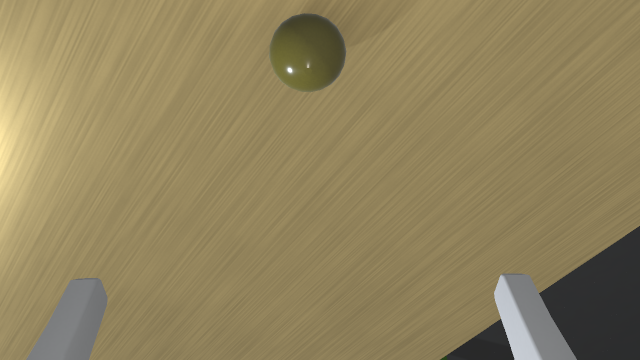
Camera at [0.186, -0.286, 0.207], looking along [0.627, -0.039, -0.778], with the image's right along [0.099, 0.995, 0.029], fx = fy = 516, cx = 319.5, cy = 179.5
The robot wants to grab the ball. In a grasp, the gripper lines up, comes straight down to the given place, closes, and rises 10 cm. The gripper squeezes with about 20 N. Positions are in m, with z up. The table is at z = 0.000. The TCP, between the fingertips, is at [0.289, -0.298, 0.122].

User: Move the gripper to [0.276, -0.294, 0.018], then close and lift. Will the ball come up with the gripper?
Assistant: Yes.
